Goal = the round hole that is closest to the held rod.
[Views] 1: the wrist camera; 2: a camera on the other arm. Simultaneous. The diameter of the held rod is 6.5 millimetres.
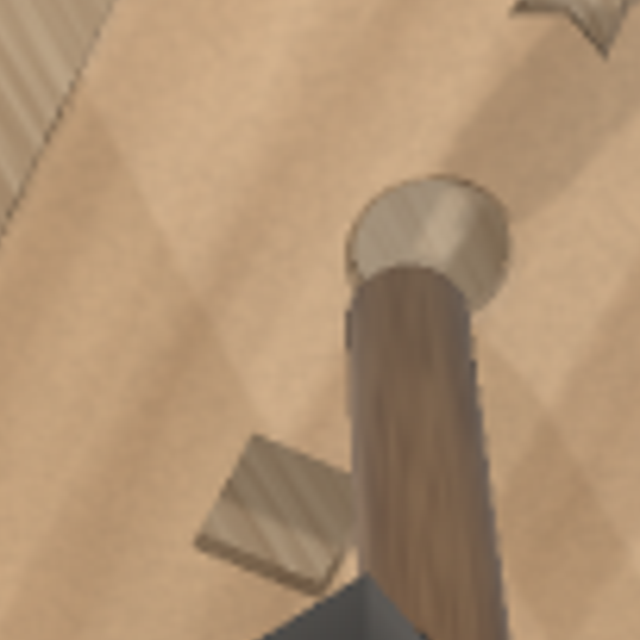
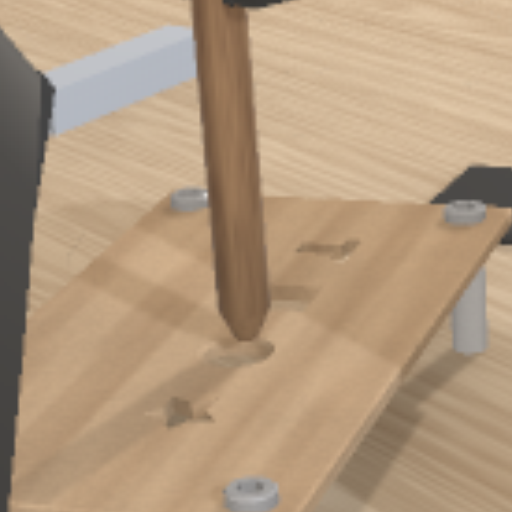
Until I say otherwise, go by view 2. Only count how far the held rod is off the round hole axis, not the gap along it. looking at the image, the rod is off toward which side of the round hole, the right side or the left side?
the right side

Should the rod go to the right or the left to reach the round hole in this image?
The left

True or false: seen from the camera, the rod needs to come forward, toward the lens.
True

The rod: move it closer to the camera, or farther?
Closer

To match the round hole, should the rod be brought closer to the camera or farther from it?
Closer
